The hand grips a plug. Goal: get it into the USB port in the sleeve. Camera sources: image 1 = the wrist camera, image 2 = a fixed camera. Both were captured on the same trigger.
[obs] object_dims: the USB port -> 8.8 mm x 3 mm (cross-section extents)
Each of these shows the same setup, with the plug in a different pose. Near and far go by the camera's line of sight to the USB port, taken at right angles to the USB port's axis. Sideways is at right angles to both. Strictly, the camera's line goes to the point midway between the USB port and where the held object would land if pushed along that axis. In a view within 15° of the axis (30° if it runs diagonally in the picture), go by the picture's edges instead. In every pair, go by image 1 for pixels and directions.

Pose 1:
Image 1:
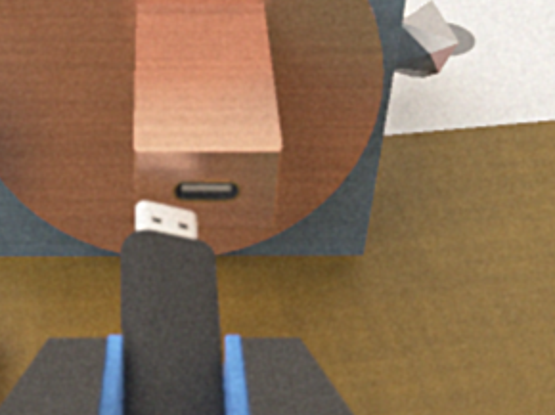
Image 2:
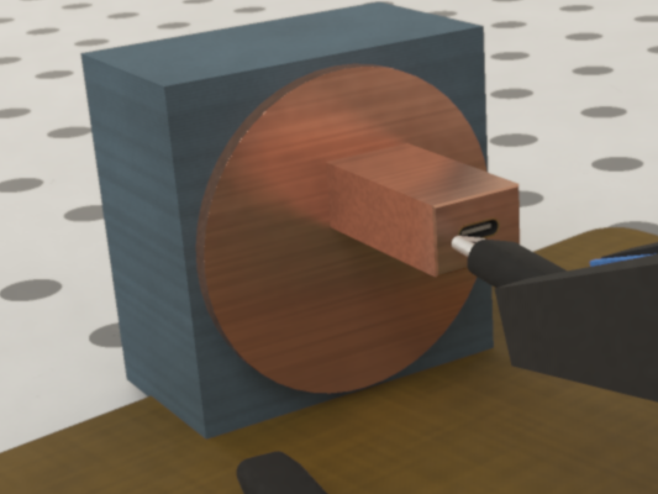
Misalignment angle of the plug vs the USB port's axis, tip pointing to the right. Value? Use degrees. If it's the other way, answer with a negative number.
-1

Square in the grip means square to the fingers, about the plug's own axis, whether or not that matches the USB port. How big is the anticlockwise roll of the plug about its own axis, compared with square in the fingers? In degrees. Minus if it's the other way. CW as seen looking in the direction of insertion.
-19

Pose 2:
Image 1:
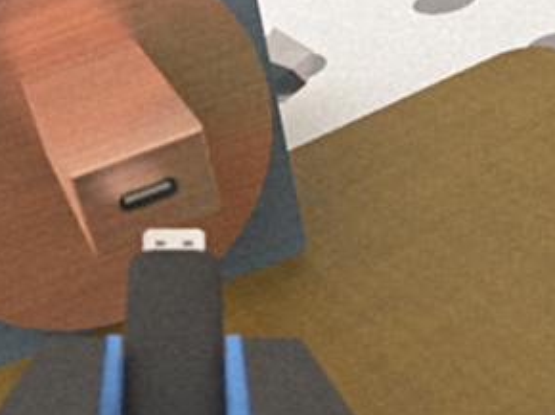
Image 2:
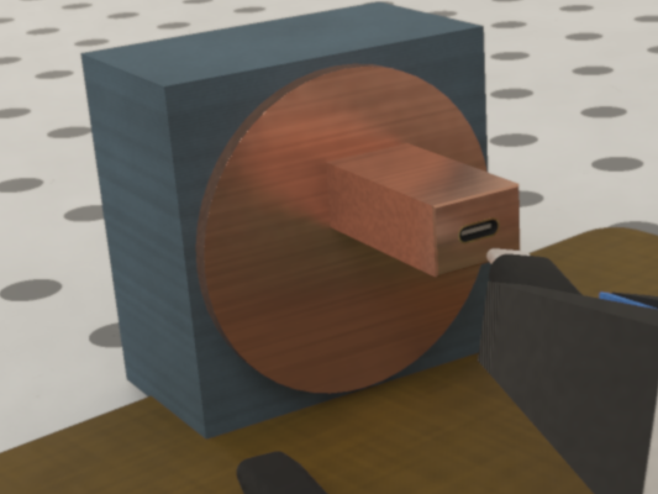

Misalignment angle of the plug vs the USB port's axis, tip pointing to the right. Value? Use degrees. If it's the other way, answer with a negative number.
18

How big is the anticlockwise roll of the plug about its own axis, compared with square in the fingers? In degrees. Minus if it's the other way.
0

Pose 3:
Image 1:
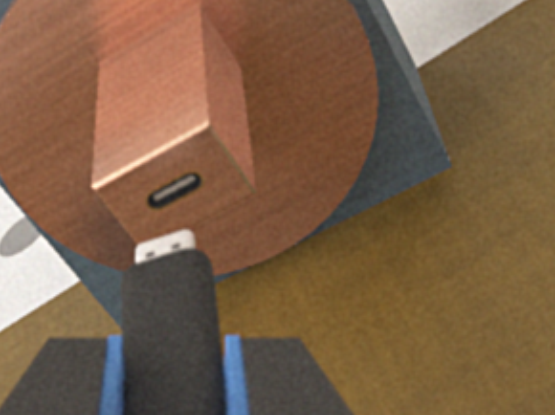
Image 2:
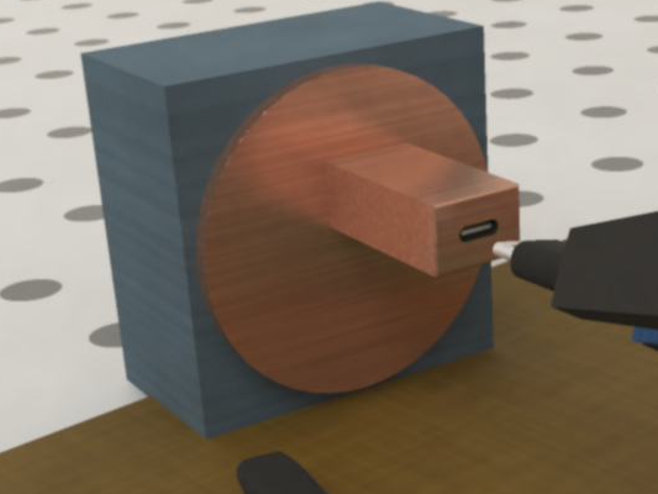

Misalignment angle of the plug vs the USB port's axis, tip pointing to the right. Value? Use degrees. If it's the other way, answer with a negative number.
-1

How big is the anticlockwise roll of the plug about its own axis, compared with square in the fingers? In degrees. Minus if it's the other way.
20

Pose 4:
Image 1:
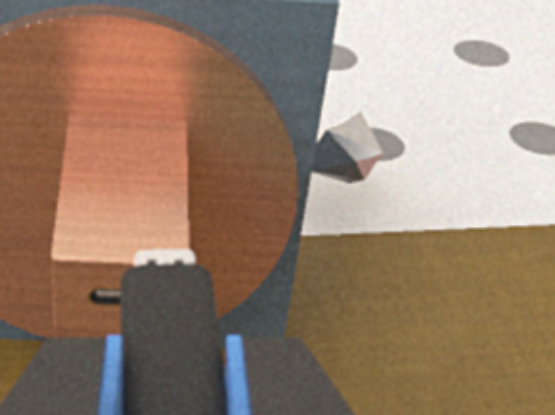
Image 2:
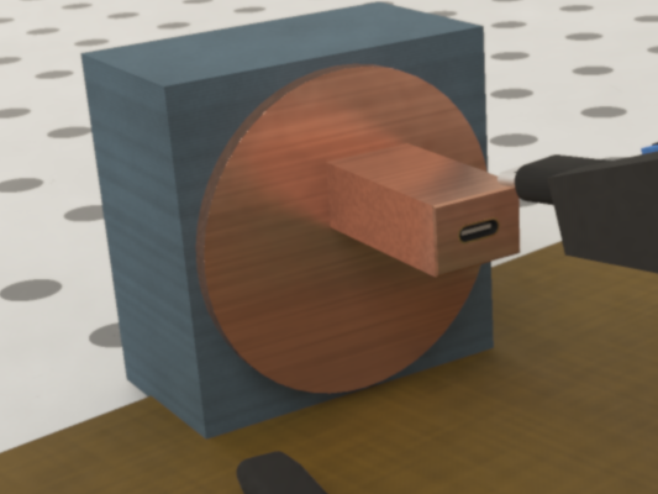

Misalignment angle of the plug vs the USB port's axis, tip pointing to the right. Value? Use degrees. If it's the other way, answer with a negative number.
-2

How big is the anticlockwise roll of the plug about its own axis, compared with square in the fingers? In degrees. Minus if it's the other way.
0
